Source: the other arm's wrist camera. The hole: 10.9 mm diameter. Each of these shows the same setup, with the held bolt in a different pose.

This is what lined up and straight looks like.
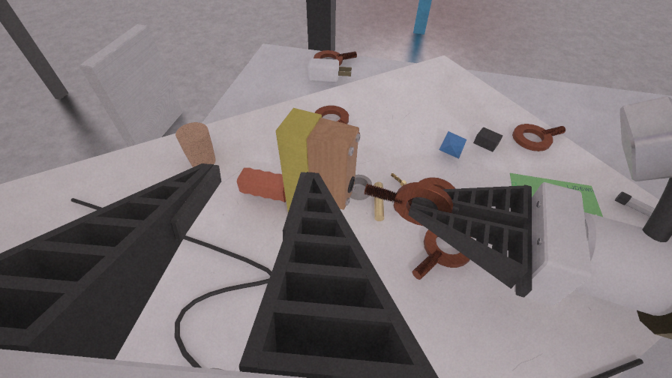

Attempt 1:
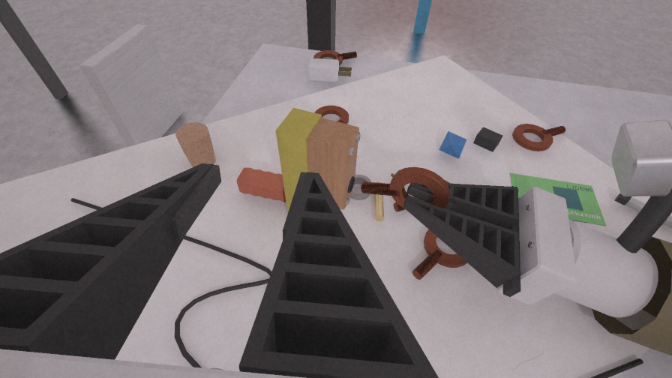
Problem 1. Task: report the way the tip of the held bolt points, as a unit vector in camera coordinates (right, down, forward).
[-0.86, -0.08, 0.51]

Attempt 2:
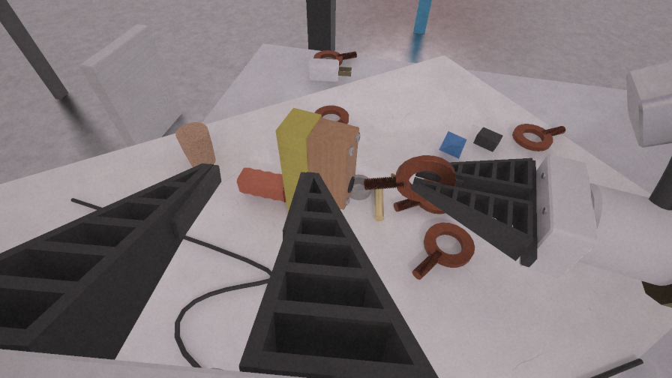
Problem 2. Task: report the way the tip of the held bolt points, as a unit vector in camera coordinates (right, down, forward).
[-0.96, 0.07, 0.27]
